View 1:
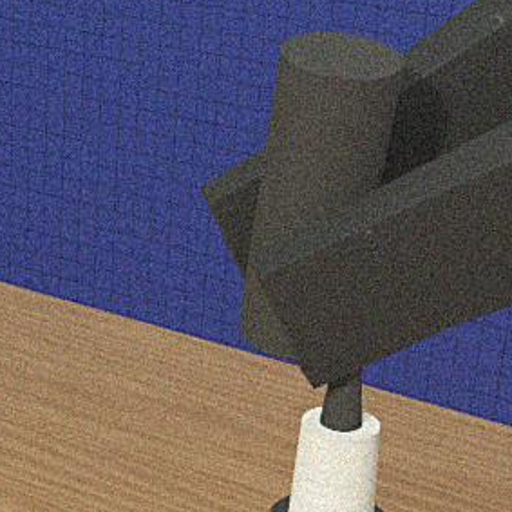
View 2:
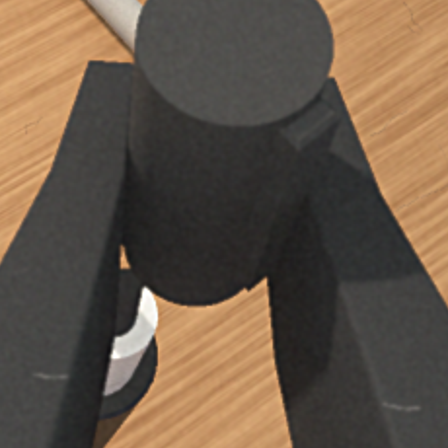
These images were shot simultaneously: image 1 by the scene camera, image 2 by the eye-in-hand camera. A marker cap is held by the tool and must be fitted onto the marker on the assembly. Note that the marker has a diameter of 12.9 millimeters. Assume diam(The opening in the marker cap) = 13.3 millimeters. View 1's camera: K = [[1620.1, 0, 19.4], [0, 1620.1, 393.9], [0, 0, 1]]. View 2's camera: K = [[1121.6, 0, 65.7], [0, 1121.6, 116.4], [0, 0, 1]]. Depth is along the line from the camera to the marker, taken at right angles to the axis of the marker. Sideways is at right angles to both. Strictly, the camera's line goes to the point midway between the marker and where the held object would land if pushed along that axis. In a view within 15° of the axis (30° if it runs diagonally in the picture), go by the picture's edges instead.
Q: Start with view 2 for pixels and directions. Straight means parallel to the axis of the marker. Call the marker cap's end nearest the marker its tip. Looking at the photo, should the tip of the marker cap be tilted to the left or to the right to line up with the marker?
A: To the left.
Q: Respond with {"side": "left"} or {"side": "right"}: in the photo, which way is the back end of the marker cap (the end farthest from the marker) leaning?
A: {"side": "left"}
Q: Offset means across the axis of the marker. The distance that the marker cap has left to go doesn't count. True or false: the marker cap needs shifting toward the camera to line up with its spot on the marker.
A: True
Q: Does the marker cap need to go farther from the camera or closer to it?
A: Closer to the camera, by 8.3 mm.
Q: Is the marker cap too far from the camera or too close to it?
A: Too far from the camera, by 8.3 mm.
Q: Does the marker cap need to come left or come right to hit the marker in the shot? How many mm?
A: Left, 4.0 mm
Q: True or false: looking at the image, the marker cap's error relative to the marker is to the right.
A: True
